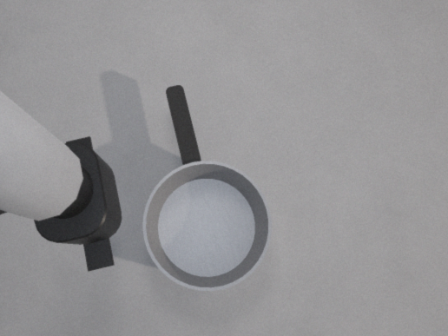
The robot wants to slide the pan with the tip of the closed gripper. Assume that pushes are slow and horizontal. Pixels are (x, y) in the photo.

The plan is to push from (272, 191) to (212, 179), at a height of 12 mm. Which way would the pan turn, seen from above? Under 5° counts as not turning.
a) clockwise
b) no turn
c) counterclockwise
c
